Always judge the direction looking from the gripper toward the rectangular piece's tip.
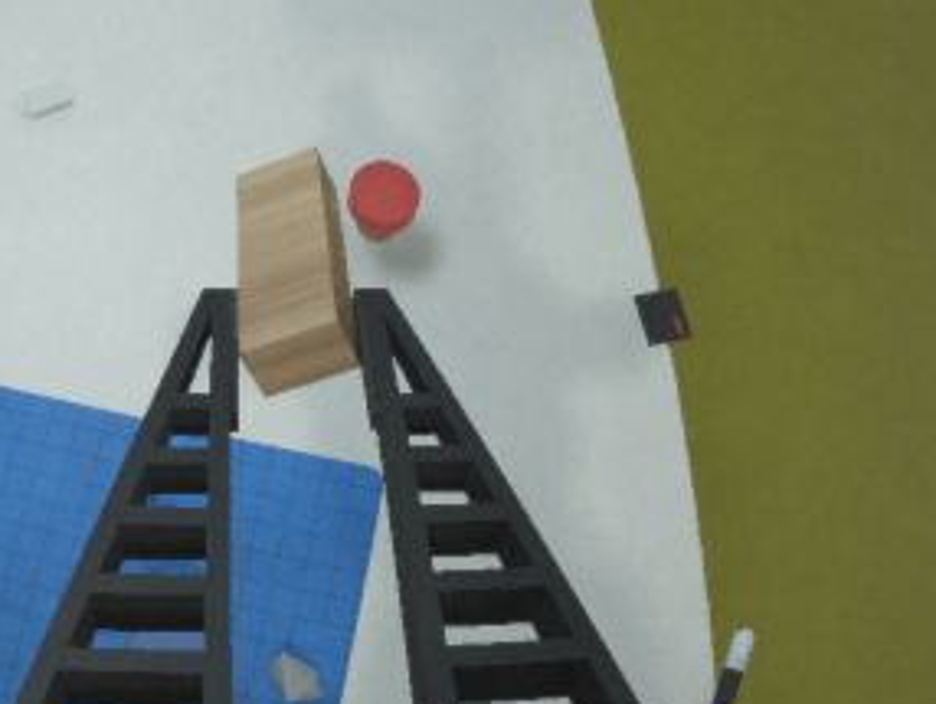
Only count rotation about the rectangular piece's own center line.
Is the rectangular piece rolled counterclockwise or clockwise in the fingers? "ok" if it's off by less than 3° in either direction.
counterclockwise
